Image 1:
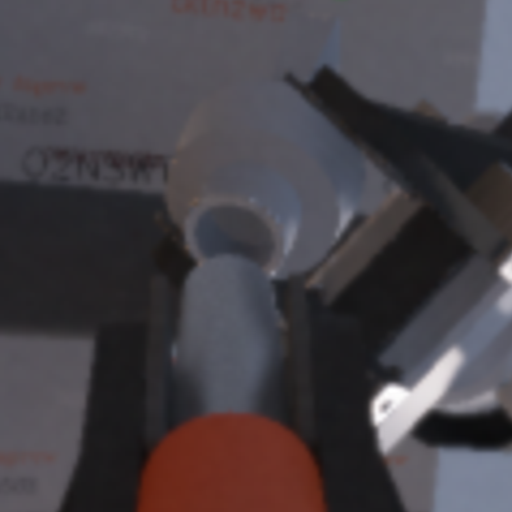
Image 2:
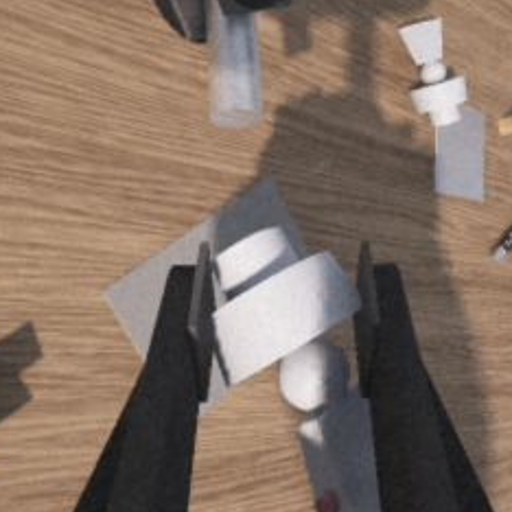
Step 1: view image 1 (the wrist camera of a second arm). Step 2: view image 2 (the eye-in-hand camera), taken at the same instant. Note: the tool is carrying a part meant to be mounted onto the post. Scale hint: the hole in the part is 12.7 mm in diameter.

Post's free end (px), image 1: [228, 299]
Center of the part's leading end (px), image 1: [234, 240]
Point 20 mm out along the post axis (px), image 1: [227, 250]
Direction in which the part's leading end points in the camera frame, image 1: [-0.26, 0.46, -0.85]
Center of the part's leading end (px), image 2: [245, 245]
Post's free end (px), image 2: [237, 118]
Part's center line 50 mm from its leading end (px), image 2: [370, 475]
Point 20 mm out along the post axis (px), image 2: [243, 206]
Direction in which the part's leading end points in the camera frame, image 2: [-0.50, -0.84, 0.21]
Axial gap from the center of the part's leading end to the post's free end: 29 mm
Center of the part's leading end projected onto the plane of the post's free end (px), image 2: [236, 116]
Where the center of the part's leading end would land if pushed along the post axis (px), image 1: [236, 307]

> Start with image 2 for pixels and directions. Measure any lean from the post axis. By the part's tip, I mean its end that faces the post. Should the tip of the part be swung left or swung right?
It should be swung right.

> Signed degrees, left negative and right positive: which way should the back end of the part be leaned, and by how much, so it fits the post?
-24°

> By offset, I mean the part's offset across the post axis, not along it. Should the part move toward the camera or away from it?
away

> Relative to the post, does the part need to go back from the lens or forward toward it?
Back from the lens, 1 mm.
